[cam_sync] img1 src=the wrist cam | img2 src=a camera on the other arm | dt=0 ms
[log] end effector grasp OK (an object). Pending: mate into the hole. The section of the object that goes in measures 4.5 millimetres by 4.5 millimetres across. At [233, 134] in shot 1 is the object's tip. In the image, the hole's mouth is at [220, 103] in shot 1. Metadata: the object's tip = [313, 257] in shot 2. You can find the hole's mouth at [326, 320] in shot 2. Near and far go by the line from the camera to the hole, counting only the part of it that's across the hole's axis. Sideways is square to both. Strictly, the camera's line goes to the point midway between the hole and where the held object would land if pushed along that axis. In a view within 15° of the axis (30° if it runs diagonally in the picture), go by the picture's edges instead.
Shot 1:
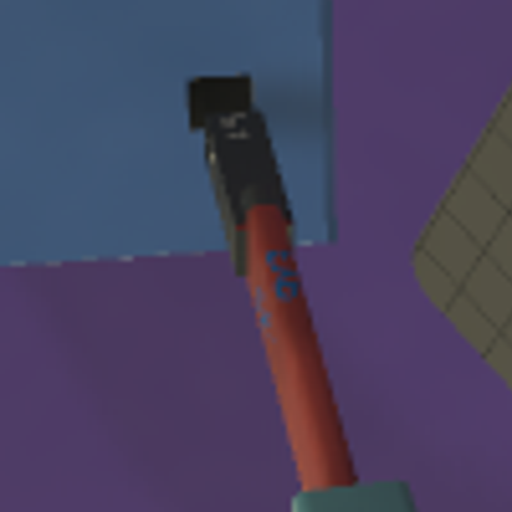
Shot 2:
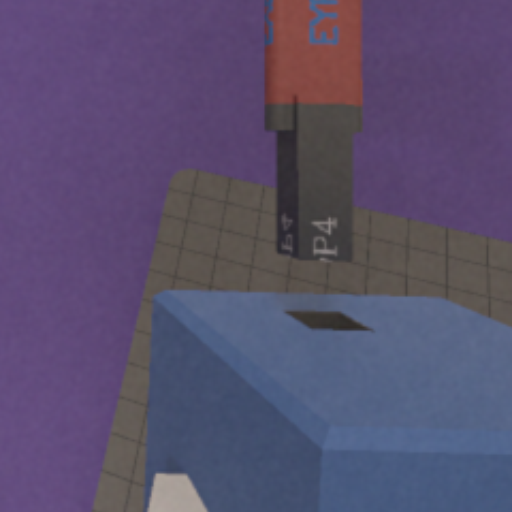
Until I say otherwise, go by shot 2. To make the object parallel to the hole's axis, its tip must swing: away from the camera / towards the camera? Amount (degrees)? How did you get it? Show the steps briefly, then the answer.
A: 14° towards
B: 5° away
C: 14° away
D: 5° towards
If it were straight, the object would be seen about 79° from end-on
It's seen about 84° from end-on
Its back end leans 84 - 79 = 5° away from the camera, so its tip points towards the camera
Answer: B
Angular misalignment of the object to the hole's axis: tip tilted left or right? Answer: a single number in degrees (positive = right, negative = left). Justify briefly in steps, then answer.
Tip at [313, 257]
10 mm back along its center line: [312, 141]
If it were straight, that would be at [319, 142]
The difference has a component of 6.5 px left
At about 13.11 px/mm, that's 6.5 / 13.11 = 0.5 mm
Its back end leans asin(0.5 / 10) = 3° that way, so its tip points right
Answer: 3
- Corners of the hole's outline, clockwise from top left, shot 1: [186, 79], [250, 75], [253, 126], [191, 130]
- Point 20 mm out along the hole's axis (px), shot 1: [238, 271]
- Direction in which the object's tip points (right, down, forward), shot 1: [-0.22, -0.78, 0.59]
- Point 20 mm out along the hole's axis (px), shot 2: [338, 86]
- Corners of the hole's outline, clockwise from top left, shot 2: [282, 310], [339, 311], [373, 330], [312, 329]
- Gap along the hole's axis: 5.2 mm
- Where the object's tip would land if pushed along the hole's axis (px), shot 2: [310, 317]
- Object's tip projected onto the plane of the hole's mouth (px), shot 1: [228, 92]
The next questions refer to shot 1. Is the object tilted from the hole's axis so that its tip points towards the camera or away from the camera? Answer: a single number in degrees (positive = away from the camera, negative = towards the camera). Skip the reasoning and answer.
0
